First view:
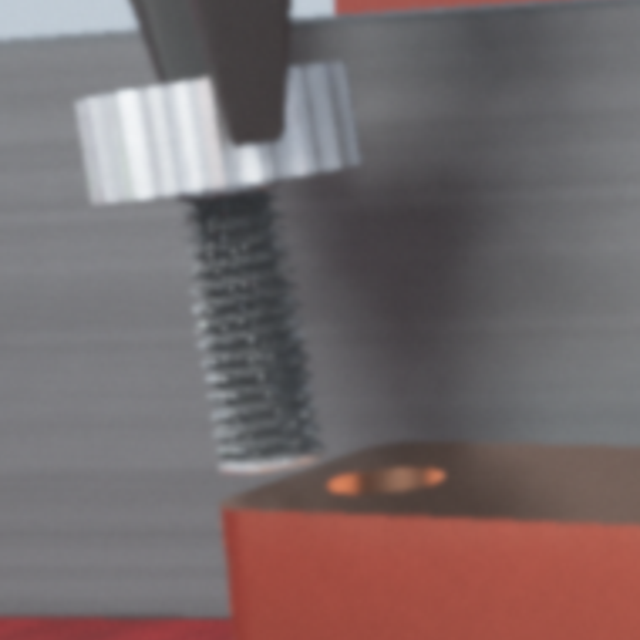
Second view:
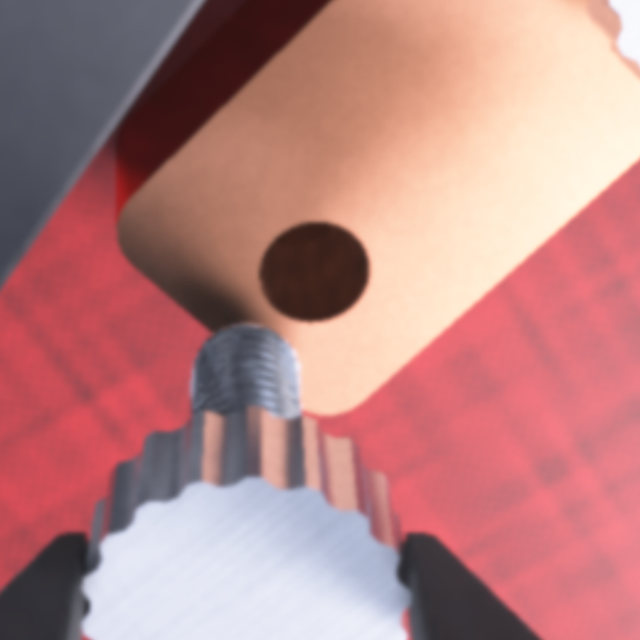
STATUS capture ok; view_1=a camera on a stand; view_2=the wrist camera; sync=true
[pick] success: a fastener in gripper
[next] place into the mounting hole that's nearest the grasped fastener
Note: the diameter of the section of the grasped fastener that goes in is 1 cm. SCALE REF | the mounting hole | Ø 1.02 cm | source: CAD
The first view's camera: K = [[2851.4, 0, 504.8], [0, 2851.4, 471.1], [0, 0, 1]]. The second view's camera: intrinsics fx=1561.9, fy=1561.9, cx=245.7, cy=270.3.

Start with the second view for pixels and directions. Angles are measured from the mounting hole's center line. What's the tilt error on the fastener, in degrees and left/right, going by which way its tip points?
5° right
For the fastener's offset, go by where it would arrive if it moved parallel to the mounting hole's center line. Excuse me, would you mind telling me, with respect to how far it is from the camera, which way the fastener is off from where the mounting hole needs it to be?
Too far from the camera
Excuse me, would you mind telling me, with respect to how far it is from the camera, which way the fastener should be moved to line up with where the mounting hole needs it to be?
Nearer the camera
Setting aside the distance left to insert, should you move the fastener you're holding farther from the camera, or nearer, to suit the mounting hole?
Nearer
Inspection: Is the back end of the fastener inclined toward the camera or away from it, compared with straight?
The back end is inclined 2° away from the camera.
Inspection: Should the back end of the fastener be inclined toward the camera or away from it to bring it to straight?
The back end should be inclined 2° toward the camera.
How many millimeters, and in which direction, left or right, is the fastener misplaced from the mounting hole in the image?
8 mm, left
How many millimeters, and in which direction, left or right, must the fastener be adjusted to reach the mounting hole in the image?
8 mm, right
